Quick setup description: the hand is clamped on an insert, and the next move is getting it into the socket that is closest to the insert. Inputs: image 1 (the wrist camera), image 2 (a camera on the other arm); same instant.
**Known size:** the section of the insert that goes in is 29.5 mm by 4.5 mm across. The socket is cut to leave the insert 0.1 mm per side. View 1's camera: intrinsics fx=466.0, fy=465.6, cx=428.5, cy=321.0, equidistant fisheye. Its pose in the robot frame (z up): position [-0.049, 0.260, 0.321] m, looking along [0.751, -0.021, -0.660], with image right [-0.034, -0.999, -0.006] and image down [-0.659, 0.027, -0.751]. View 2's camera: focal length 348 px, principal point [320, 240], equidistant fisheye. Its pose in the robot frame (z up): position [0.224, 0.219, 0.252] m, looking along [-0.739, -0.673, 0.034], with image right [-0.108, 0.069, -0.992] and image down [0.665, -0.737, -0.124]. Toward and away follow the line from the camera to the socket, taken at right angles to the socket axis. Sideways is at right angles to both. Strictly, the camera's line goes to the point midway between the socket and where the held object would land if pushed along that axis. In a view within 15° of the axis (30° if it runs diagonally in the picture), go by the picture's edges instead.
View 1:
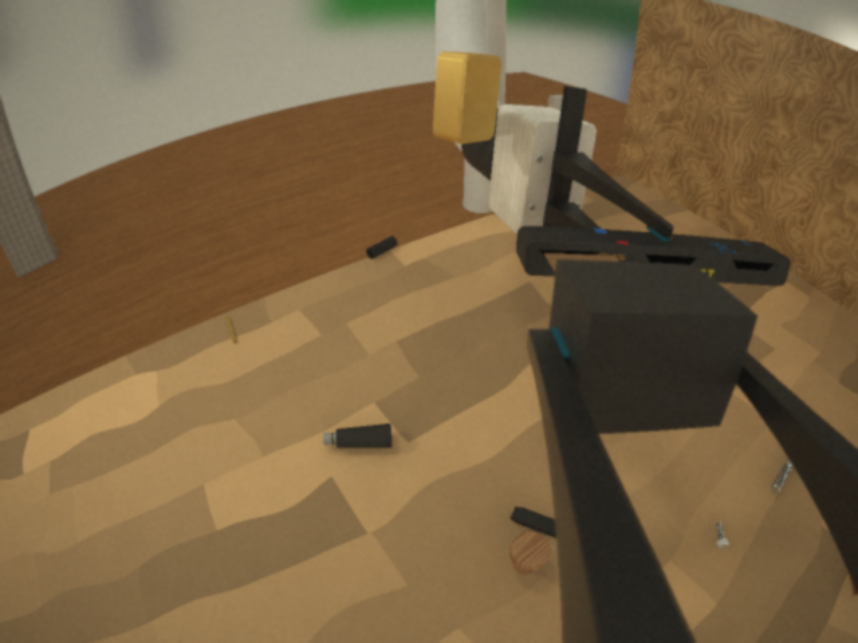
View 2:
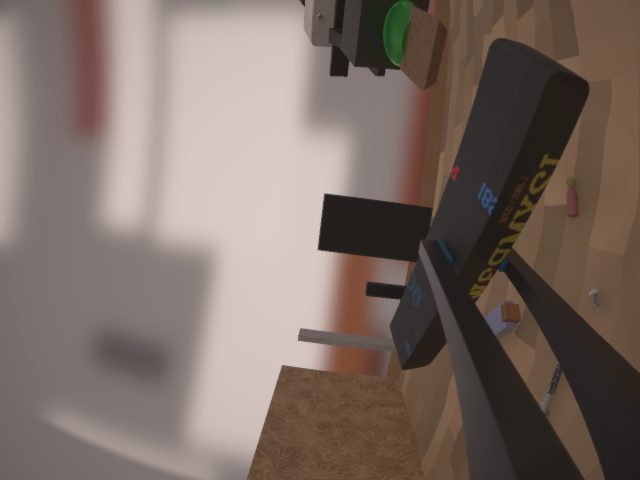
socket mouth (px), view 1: [570, 255]
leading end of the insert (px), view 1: [579, 259]
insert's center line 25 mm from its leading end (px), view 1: [597, 283]
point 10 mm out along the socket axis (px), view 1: [575, 262]
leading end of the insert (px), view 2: [436, 56]
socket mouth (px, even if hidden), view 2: [490, 100]
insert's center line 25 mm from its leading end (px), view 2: [411, 39]
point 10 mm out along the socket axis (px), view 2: [474, 88]
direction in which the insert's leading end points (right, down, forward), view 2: [0.14, 0.72, -0.68]
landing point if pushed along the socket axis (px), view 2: [474, 85]
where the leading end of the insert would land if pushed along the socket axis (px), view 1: [562, 239]
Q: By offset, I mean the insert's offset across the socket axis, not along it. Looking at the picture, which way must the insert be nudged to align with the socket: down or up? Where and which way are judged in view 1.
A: Down
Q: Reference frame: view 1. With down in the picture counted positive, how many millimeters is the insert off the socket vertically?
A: -7.3 mm
